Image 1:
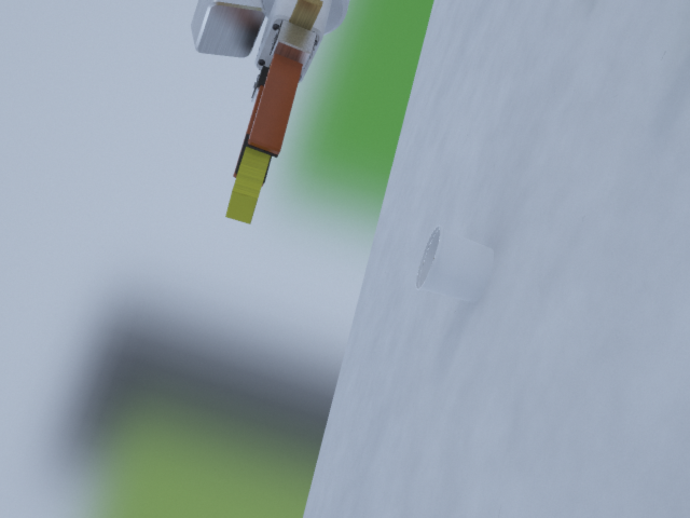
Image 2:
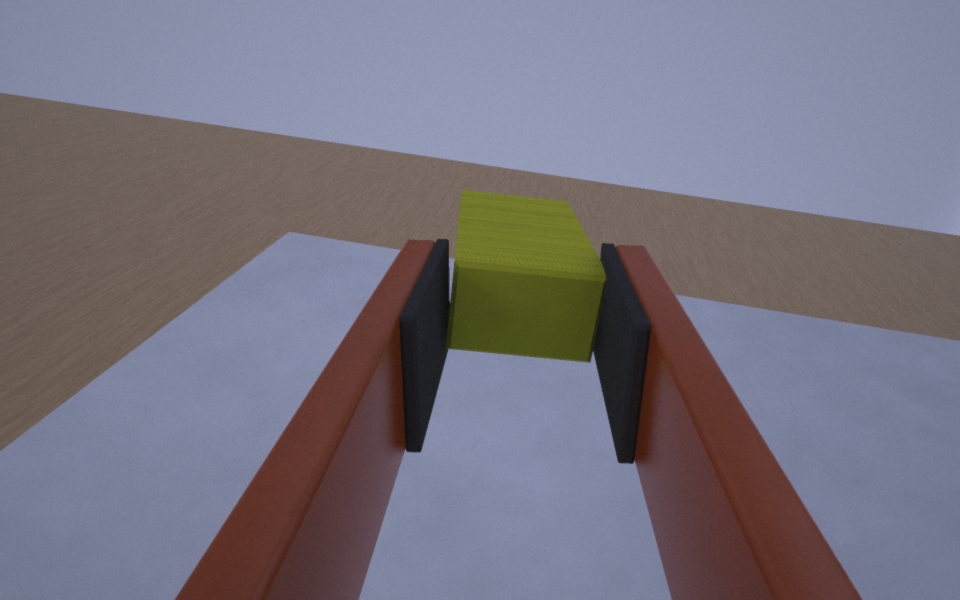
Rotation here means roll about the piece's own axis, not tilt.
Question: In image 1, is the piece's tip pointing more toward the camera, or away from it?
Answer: Toward
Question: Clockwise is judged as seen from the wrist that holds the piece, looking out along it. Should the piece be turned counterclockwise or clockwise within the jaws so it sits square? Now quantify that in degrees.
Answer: Counterclockwise, 6°
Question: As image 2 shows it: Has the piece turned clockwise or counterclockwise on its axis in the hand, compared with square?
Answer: Clockwise
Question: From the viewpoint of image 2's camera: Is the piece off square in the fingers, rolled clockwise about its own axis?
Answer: Yes
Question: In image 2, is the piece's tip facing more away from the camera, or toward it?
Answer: Away
